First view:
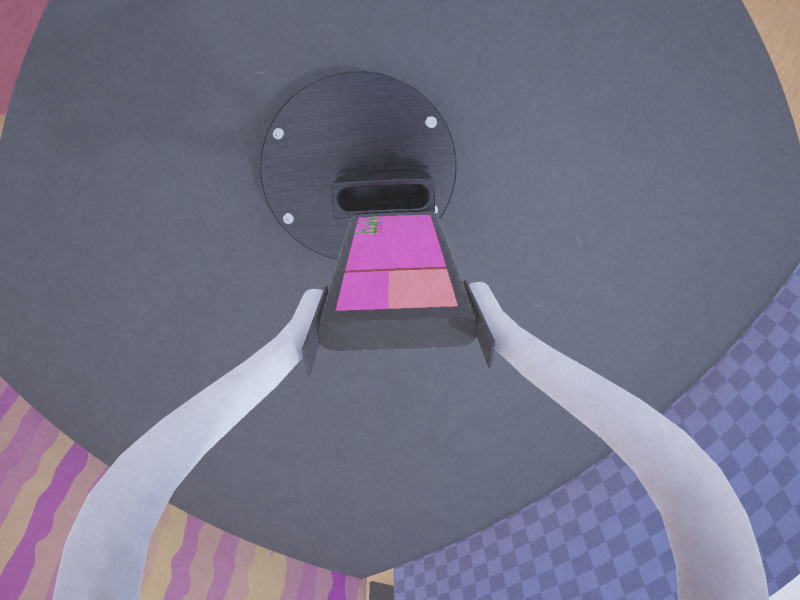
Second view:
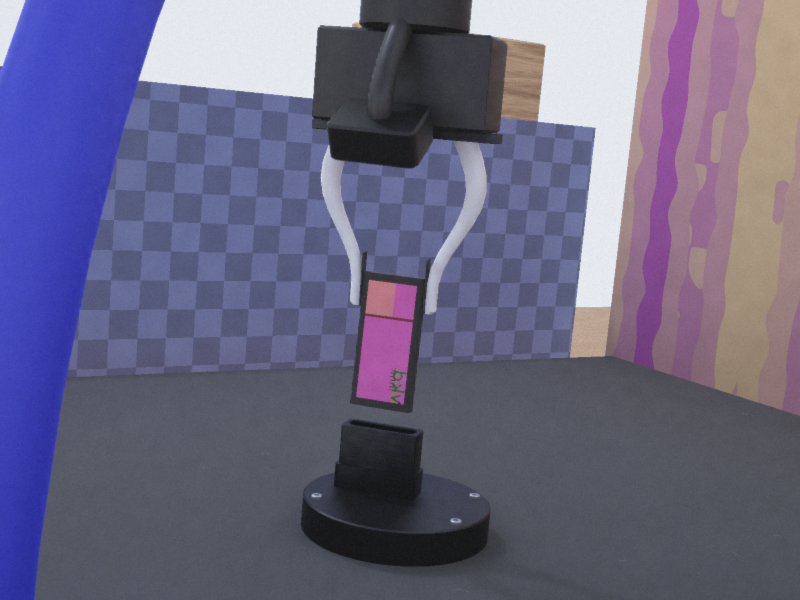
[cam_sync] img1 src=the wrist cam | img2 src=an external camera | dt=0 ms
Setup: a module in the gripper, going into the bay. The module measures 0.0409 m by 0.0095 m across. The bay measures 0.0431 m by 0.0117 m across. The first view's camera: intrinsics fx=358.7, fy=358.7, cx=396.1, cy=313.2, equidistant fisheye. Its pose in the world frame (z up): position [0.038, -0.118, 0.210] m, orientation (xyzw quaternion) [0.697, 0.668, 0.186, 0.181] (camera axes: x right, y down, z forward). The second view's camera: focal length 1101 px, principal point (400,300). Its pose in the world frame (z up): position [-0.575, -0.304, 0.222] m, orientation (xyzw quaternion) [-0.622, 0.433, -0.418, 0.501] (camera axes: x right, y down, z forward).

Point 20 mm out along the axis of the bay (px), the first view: (382,207)
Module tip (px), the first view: (394,222)
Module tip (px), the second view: (380,407)
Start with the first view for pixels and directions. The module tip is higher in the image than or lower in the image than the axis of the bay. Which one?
Lower
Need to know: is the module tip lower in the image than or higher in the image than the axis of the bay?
Lower
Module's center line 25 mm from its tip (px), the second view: (385,368)
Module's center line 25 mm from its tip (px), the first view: (395,242)
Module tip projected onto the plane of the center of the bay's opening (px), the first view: (394,216)
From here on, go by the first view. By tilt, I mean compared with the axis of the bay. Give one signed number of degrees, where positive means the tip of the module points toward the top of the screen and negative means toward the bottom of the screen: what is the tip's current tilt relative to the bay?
4
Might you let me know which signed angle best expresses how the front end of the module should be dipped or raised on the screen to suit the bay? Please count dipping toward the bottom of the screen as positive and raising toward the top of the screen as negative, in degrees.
+4°
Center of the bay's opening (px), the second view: (382,426)
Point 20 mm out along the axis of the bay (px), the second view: (385,395)
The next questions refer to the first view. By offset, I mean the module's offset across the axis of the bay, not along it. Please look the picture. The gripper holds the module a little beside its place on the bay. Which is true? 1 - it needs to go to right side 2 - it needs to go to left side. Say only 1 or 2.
2
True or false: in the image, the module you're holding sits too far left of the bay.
False
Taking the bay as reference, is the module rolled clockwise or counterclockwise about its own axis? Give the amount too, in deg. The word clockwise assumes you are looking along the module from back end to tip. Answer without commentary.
0 deg
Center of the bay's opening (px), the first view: (383,198)
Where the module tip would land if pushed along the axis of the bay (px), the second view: (379,422)
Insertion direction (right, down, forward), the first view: [-0.02, -0.50, 0.87]
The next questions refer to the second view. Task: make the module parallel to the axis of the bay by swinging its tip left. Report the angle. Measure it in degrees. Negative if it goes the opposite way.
-1
